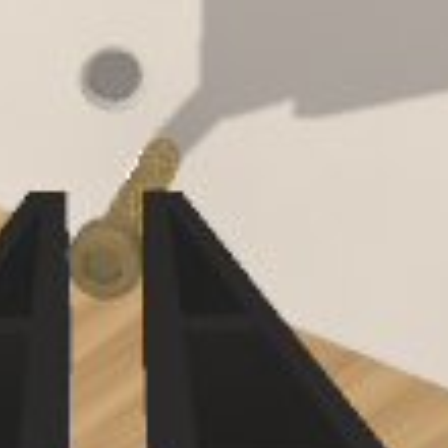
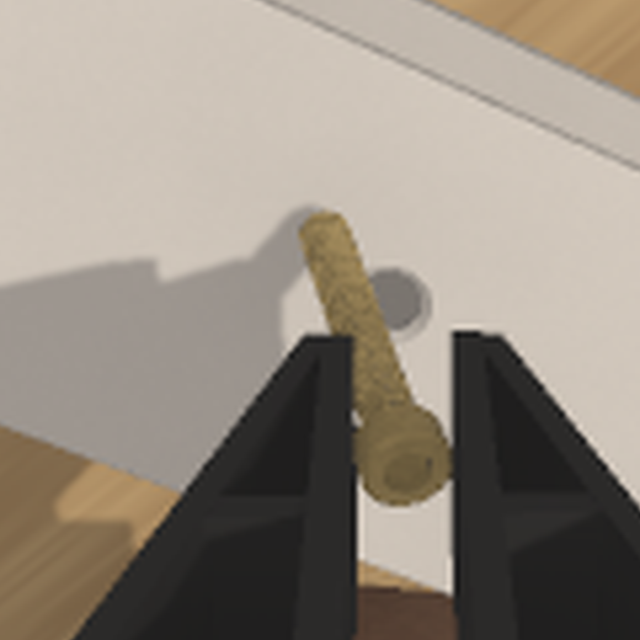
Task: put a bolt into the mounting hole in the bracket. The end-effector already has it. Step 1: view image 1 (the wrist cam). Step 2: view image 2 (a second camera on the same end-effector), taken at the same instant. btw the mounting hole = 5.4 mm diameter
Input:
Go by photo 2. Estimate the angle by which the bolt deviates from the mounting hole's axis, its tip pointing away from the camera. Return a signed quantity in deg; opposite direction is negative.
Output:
-7
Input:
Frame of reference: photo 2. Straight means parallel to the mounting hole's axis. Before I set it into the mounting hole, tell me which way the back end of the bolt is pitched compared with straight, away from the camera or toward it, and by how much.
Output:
Away from the camera by 7°
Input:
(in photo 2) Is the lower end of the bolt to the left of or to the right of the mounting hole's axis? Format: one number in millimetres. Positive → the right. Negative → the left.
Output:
-5
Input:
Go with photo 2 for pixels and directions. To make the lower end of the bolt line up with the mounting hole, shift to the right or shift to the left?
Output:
Right
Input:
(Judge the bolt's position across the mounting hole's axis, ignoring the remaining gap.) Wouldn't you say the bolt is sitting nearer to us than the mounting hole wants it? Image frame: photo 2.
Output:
Yes
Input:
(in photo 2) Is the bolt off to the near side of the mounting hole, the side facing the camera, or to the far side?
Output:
near
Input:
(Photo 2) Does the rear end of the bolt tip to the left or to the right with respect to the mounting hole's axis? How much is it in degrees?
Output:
Right, 12°
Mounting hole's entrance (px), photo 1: (114, 79)
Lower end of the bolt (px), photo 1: (162, 155)
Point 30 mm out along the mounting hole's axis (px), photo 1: (118, 225)
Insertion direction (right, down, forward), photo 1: [-0.01, -0.52, 0.85]
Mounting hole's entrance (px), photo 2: (387, 306)
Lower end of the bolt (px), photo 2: (323, 231)
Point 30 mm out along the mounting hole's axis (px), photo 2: (388, 513)
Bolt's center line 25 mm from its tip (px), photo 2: (393, 430)
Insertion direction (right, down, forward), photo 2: [-0.01, -0.52, 0.85]
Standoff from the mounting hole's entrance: 2 mm
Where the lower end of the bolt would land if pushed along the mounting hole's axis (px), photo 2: (324, 220)
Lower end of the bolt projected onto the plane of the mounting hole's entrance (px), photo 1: (162, 146)
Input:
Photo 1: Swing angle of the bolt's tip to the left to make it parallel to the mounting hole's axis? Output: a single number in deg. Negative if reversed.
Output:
11
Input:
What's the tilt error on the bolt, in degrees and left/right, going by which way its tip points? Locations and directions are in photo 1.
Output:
11° right
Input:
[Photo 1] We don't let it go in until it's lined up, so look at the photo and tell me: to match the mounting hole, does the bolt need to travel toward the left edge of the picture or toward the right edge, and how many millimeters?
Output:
Toward the left edge, 4 mm
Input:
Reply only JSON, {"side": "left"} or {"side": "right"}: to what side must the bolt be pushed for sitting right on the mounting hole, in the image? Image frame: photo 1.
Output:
{"side": "left"}
